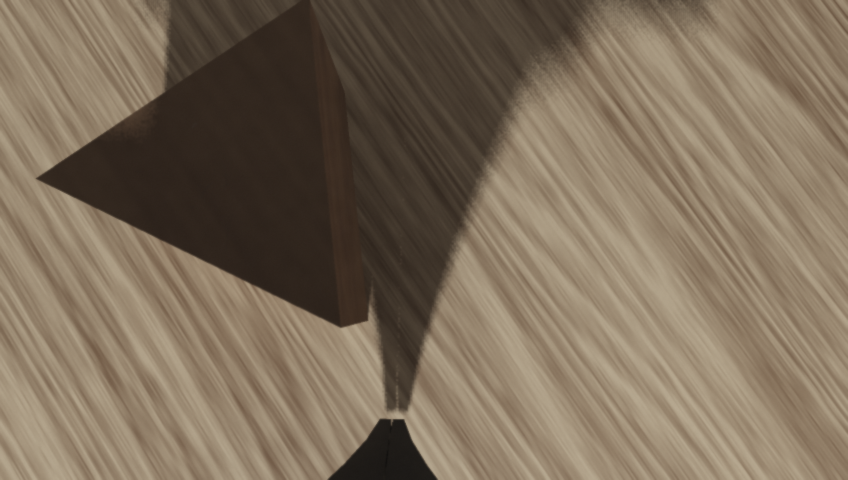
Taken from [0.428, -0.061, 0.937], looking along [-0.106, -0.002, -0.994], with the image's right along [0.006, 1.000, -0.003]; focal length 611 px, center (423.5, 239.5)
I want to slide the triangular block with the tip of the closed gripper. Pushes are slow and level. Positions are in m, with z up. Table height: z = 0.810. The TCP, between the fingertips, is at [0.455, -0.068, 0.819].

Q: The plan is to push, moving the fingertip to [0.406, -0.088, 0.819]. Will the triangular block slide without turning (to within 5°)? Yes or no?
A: No

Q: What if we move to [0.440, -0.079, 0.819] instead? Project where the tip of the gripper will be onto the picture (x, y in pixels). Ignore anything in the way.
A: [329, 368]
